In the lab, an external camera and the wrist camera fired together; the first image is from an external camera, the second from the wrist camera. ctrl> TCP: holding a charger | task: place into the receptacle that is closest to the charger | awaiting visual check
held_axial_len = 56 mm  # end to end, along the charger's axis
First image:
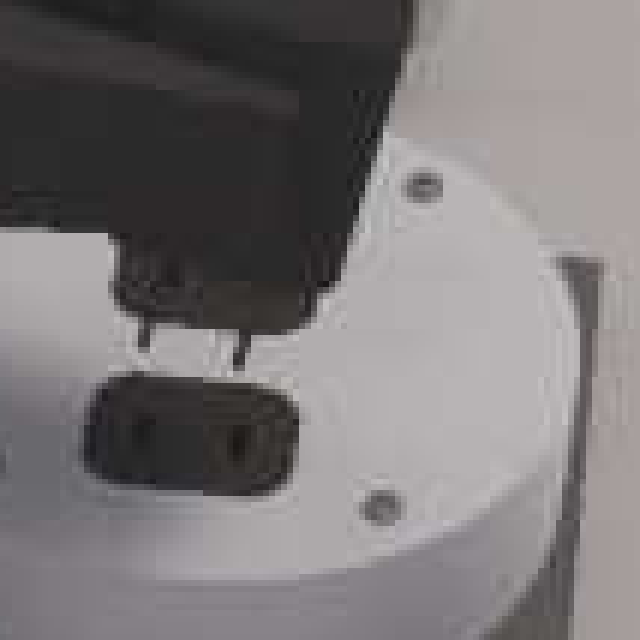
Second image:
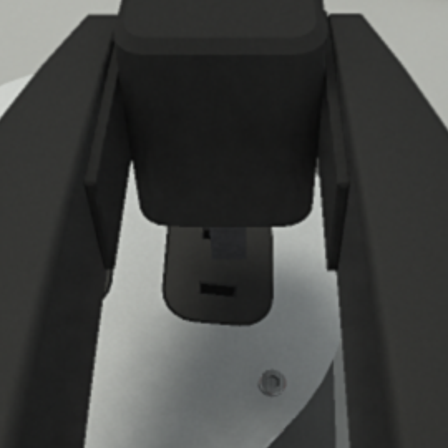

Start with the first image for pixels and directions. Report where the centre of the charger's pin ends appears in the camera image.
[191, 348]

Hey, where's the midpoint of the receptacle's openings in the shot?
[191, 434]

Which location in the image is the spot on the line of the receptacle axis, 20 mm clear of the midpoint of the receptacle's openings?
[198, 319]

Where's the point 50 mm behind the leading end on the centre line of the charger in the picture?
[283, 12]

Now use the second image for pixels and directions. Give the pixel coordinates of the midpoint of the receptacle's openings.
[219, 261]

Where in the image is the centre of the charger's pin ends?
[229, 230]

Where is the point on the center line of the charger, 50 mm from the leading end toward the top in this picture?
[223, 13]

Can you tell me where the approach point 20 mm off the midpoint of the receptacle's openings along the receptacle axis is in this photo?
[234, 214]

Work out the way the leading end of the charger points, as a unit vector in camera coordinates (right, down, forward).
[0.00, 0.78, 0.63]

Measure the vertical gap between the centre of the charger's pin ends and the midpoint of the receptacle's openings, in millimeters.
15 mm

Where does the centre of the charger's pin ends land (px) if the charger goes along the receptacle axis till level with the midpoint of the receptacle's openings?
[219, 264]

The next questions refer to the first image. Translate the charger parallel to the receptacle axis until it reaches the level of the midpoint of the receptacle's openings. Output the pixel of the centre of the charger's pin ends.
[185, 433]

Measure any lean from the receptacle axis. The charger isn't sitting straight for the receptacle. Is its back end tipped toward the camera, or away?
Away

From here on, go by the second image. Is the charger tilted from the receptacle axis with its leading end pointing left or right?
right

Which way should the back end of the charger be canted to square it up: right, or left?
It should be canted right.
